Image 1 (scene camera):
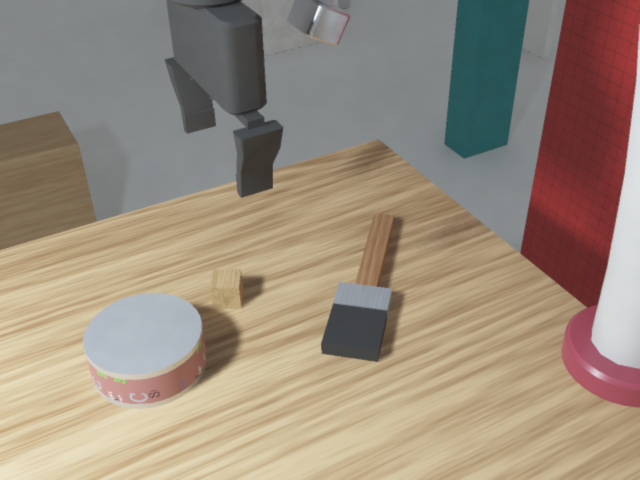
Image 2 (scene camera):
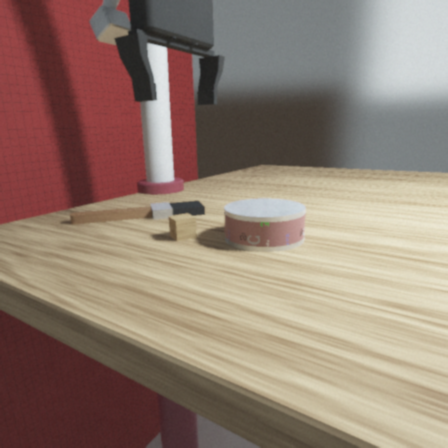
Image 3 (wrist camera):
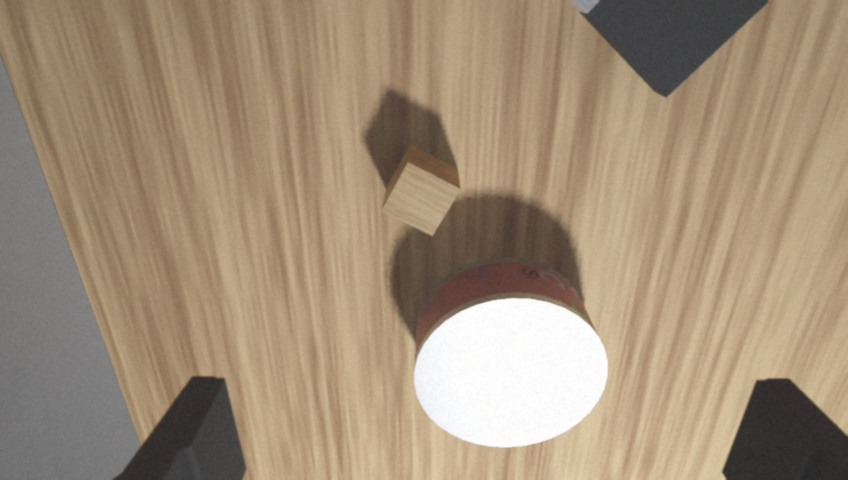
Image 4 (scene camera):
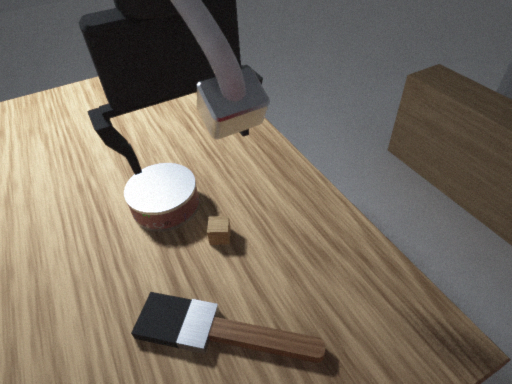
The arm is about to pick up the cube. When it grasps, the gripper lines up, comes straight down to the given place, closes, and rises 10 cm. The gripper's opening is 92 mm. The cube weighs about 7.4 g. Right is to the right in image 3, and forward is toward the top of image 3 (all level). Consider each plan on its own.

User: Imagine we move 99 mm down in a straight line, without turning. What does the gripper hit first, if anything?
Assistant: Nothing

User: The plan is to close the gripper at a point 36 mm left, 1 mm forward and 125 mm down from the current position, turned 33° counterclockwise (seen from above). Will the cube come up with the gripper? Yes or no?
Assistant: No

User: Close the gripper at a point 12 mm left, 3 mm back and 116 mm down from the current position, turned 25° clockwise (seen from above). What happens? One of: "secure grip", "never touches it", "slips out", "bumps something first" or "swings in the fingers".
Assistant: never touches it

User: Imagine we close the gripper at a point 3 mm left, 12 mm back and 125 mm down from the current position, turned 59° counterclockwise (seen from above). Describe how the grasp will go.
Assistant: It's held firmly, and lifts cleanly.

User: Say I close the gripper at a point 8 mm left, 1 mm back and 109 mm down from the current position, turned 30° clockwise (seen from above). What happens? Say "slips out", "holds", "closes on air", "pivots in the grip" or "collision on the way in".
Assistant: closes on air

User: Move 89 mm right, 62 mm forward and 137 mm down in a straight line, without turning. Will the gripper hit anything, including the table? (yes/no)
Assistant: yes

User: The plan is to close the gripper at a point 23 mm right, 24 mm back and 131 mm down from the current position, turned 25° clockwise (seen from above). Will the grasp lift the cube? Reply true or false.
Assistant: false

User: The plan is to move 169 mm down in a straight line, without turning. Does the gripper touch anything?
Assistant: Yes

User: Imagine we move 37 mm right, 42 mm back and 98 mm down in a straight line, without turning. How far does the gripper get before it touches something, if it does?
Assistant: All the way

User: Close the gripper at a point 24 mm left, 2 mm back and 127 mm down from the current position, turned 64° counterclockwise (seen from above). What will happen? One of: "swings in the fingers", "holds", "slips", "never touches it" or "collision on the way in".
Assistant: holds
